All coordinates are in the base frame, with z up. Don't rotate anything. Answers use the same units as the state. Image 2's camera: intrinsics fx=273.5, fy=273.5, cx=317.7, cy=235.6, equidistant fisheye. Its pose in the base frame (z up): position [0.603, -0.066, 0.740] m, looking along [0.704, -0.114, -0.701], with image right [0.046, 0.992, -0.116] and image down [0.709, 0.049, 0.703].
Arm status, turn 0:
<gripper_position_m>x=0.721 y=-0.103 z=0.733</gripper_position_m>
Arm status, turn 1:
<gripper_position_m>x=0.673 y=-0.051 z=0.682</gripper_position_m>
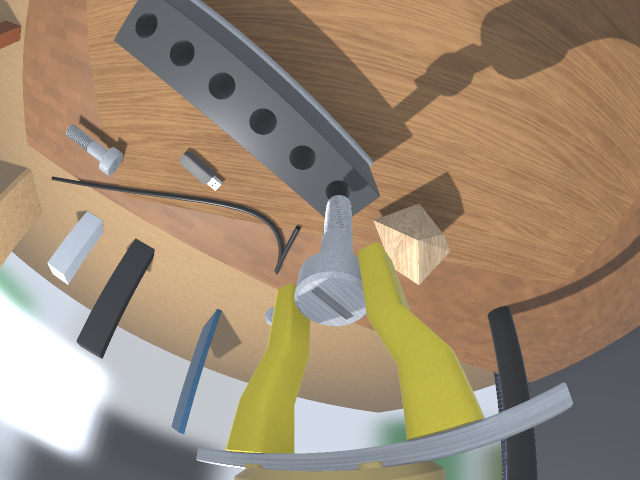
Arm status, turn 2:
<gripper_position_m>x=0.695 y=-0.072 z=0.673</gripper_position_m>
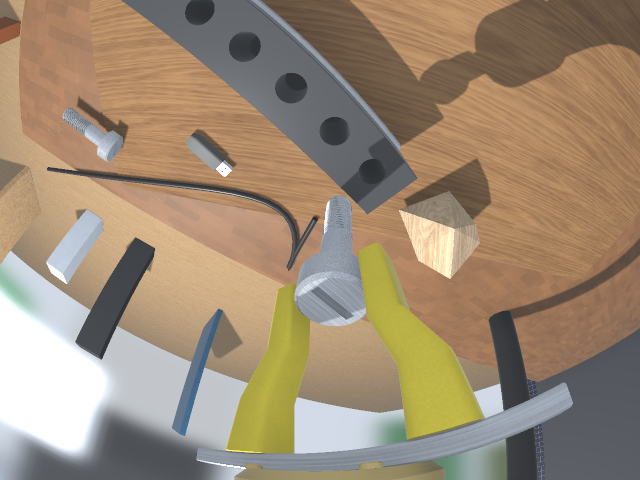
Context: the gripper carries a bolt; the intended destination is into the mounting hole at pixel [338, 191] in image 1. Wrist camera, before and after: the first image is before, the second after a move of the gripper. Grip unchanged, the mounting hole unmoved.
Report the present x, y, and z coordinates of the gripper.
x=0.695 y=-0.072 z=0.673

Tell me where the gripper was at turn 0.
x=0.721 y=-0.103 z=0.733

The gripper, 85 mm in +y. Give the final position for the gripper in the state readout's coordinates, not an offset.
x=0.695 y=0.013 z=0.673
